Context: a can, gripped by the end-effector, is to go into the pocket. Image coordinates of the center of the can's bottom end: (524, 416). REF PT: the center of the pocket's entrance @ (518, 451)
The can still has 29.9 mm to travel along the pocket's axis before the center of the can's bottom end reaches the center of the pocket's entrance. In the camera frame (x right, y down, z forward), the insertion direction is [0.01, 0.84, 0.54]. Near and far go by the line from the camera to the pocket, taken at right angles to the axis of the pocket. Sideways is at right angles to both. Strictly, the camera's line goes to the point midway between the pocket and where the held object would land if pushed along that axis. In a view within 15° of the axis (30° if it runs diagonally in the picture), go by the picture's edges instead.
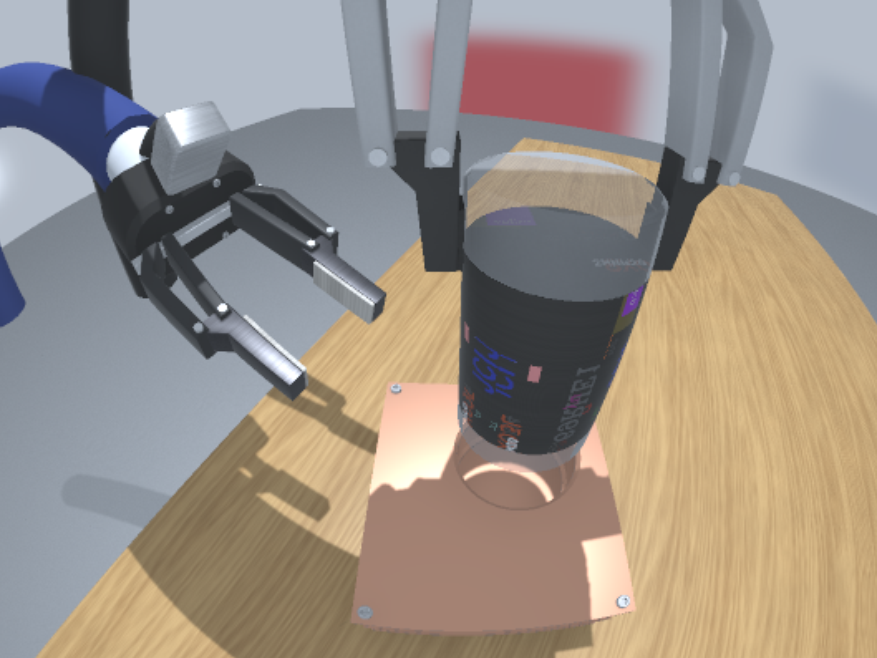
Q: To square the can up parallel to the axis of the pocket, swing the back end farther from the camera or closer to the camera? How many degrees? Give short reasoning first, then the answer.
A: Bottom at (524, 416)
50 mm back along its center line: (542, 333)
If it were straight, that would be at (544, 336)
The difference has a component of 1.8 px farther from the camera
At about 1.85 px/mm, that's 1.8 / 1.85 = 1.0 mm
Its back end leans asin(1.0 / 50) = 1° that way, so its bottom points closer to the camera
So: Closer, 1 degree
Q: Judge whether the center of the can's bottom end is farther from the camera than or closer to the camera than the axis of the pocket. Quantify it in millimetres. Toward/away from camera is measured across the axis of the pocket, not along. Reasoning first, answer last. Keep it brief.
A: Bottom at (524, 416), pocket at (518, 451)
Gap along the axis ≈ 29.9 mm
Pushed straight in, it lands at (514, 449)
Its miss has a component of 1.5 px farther from the camera
Scale that way ≈ 1.67 px/mm
Offset = 1.5 / 1.67 = 0.9 mm
So: Farther, 0.9 mm
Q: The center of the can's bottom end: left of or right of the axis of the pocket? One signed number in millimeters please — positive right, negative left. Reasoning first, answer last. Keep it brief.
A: Bottom at (524, 416), pocket at (518, 451)
Gap along the axis ≈ 29.9 mm
Pushed straight in, it lands at (514, 449)
Its miss has a component of 3.8 px left
Scale that way ≈ 1.96 px/mm
Offset = 3.8 / 1.96 = 1.9 mm
So: -1.9
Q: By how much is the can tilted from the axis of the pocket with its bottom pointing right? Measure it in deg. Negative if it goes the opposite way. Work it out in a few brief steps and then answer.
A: Bottom at (524, 416)
50 mm back along its center line: (542, 333)
If it were straight, that would be at (544, 336)
The difference has a component of 2.2 px left
At about 2.76 px/mm, that's 2.2 / 2.76 = 0.8 mm
Its back end leans asin(0.8 / 50) = 1° that way, so its bottom points right
So: +1
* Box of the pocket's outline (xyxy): [457, 404, 576, 506]
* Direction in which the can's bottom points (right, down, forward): [0.01, 0.85, 0.52]
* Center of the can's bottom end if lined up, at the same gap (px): (528, 419)
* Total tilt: 1 degree
